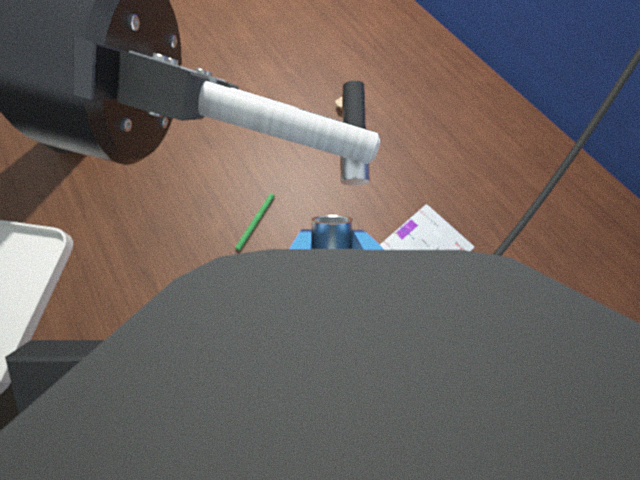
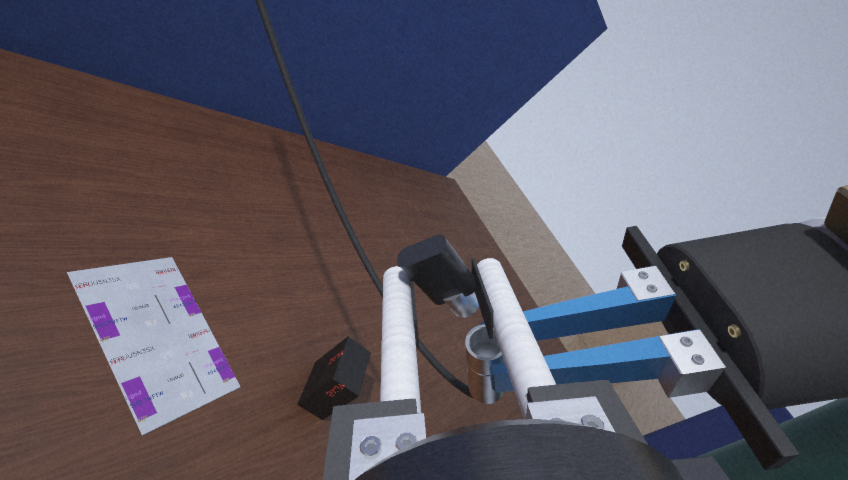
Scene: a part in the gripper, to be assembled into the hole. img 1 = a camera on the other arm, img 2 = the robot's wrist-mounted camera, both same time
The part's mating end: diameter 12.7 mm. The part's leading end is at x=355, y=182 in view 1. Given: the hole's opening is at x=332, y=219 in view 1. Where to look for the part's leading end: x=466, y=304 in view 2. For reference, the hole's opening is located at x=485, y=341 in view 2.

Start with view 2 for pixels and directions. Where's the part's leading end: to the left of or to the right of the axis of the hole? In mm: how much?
Left, 8 mm

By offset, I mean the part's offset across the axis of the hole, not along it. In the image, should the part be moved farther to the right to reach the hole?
Yes

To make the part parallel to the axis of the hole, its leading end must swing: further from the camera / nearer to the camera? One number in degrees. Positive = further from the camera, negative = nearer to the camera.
-4

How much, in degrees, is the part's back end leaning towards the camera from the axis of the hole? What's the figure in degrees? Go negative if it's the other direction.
4

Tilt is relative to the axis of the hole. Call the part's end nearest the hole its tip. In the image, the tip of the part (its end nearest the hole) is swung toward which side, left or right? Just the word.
right

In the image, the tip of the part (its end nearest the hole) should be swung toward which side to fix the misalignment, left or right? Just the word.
left

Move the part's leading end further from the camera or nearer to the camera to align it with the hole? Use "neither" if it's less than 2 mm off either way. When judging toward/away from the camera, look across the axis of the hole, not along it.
Nearer

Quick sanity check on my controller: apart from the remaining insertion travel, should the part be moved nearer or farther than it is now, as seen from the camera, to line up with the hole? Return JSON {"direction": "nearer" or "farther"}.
{"direction": "nearer"}

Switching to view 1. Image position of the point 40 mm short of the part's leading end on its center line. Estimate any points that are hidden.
x=352, y=94

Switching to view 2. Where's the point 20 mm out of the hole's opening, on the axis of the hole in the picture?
x=485, y=315

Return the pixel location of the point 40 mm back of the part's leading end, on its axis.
x=421, y=251

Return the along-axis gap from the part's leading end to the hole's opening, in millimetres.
15 mm

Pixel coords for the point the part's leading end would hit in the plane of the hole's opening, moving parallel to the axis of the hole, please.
x=467, y=324

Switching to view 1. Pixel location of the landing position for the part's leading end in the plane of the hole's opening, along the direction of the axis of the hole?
x=353, y=216
